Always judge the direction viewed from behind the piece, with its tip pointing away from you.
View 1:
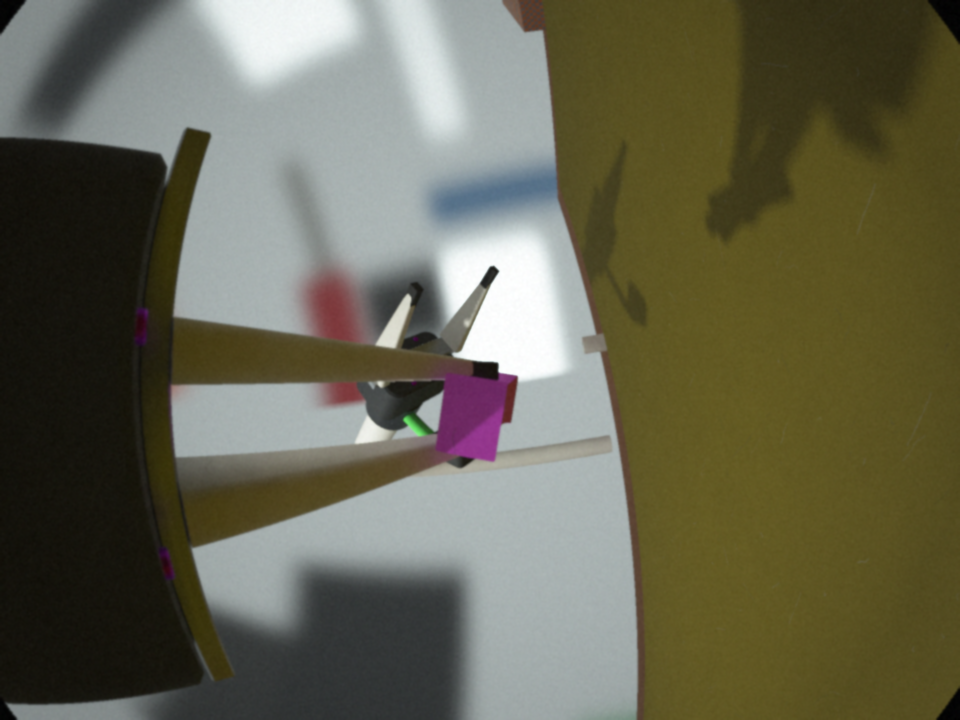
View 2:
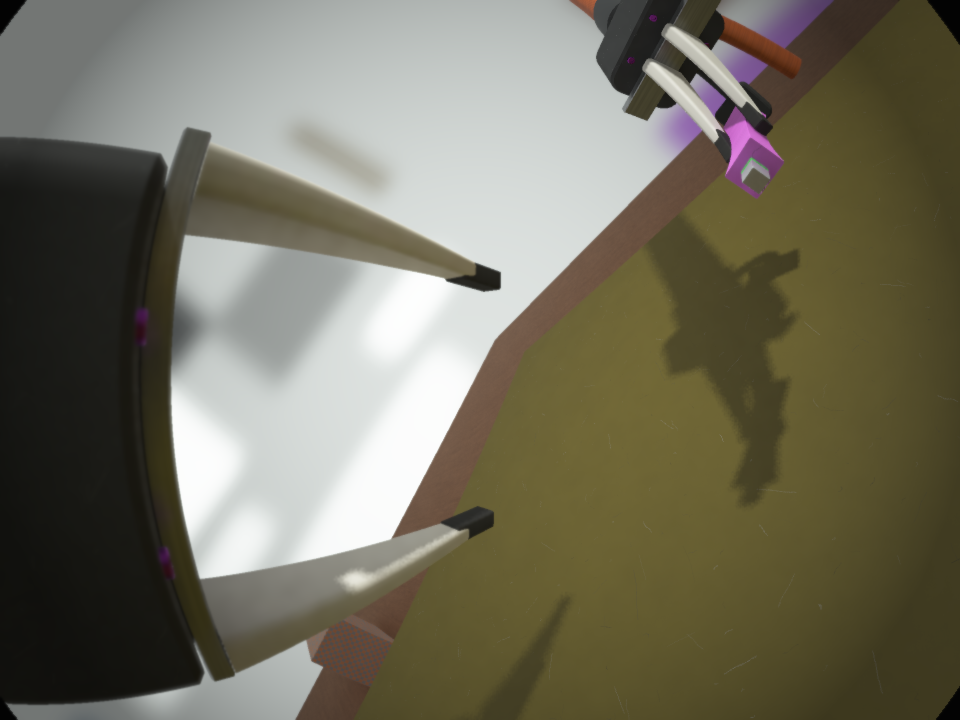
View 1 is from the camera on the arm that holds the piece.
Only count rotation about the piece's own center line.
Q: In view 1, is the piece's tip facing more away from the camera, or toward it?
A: Away

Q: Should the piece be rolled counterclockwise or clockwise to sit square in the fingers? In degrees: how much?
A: Counterclockwise, 7°

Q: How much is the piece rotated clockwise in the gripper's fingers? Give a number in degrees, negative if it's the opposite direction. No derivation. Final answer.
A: 7
